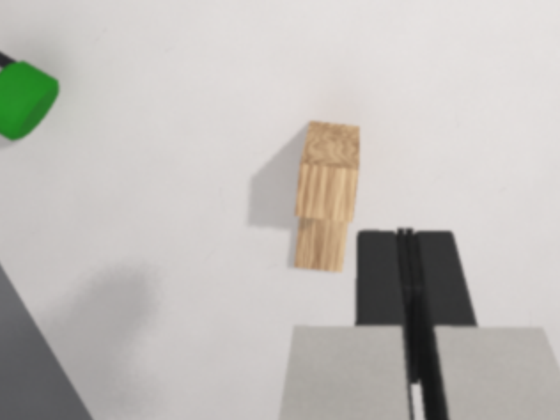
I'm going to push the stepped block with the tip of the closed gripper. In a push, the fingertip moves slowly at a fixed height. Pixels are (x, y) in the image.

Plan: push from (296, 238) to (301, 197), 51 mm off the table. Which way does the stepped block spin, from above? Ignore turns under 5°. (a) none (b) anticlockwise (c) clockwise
c
